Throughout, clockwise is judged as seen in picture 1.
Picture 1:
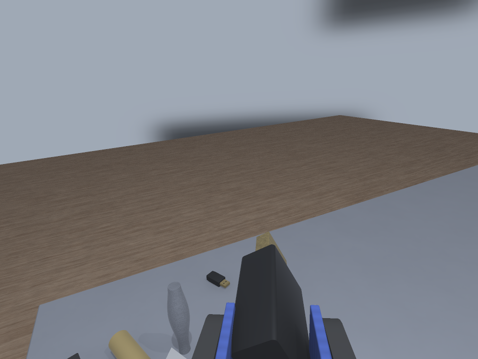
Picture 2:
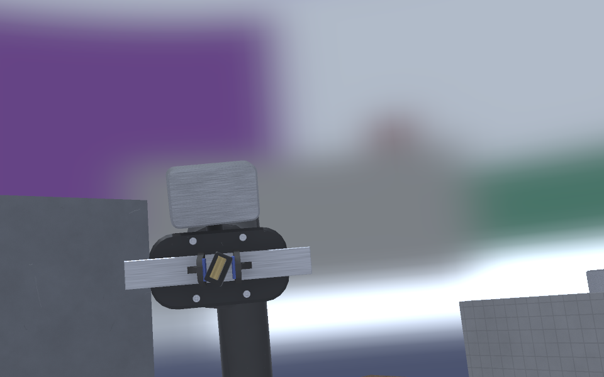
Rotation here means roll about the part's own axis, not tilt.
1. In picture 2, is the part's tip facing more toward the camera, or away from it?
toward
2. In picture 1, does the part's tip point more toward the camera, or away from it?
away
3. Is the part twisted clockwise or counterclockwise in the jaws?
counterclockwise
